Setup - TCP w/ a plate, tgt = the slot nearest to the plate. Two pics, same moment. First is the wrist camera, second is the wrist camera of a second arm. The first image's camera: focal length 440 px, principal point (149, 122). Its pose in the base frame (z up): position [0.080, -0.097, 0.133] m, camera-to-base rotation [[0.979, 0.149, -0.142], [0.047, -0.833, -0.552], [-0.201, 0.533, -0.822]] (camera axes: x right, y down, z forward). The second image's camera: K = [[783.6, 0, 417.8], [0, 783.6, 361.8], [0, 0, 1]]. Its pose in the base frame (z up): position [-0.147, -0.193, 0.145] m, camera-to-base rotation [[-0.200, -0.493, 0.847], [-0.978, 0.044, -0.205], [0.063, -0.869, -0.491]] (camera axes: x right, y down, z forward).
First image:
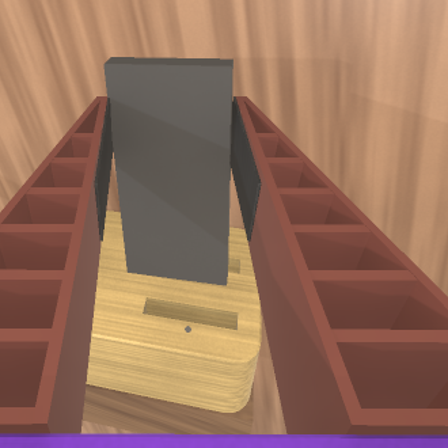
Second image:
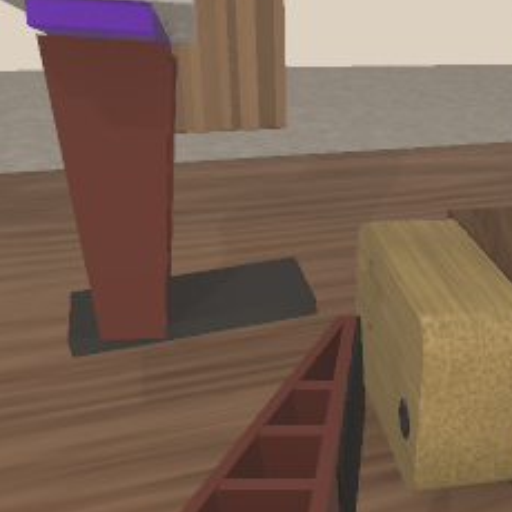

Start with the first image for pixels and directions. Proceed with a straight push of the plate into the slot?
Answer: Not yet. Tilt the plate's back end 3.2° right and 6.0° to the near side, pivoting on its leading end. Move the plate 4.7 mm right and 1.4 mm to the far side. Then guide it straight in.
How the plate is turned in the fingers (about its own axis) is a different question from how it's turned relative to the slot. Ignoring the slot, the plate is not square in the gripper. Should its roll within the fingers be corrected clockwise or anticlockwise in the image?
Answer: Anticlockwise
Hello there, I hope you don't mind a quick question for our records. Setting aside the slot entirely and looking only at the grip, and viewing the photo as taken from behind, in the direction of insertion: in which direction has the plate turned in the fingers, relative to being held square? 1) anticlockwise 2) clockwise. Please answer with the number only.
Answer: 2
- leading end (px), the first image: (177, 272)
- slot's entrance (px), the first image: (190, 313)
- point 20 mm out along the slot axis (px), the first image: (192, 274)
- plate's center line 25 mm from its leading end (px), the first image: (174, 207)
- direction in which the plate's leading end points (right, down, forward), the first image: [0.06, 0.89, 0.45]
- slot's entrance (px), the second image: (371, 280)
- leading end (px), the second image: (305, 284)
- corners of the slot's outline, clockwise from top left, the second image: (361, 252), (382, 291), (382, 310), (361, 270)
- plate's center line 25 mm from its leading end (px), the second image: (223, 297)
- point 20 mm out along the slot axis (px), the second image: (309, 283)
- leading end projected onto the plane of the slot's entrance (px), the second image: (374, 280)
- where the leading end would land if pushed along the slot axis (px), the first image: (176, 315)
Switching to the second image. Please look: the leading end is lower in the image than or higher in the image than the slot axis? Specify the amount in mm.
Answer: lower, 0.1 mm
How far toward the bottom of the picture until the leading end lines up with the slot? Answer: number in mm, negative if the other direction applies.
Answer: -0.1
